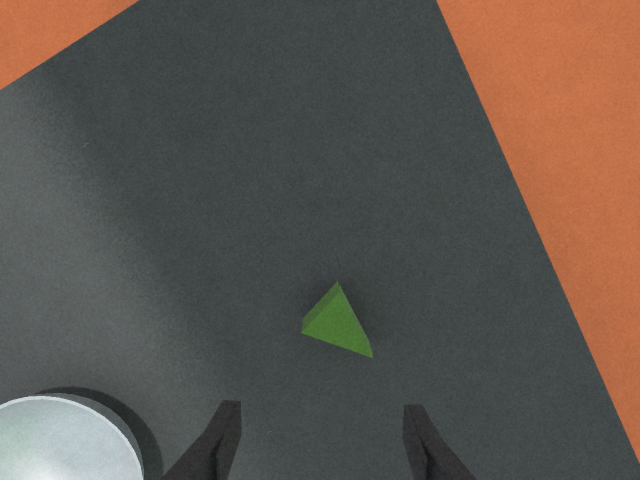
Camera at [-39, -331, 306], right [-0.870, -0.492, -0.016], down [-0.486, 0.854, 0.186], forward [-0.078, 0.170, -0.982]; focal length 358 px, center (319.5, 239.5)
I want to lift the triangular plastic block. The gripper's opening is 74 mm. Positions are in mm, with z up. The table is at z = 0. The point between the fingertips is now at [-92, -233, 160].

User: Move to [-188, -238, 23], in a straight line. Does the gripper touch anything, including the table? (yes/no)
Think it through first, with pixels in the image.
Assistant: Path of the gripper's tip: [321, 419] to [424, 356]
Height above the table: 160 mm to 23 mm
After 157 mm, a finger hits the triangular plastic block at [373, 358].
Answer: yes

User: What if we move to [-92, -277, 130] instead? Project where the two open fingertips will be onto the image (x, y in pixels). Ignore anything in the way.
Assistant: [292, 314] and [435, 316]

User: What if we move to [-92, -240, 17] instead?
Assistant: [284, 298] and [371, 299]

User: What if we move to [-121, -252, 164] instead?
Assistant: [315, 420] and [482, 423]

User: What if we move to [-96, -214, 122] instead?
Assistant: [247, 401] and [377, 404]

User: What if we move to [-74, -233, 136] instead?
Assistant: [221, 371] and [363, 374]

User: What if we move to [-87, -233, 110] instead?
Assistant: [253, 357] and [377, 360]

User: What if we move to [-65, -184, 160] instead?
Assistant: [143, 471] and [298, 475]
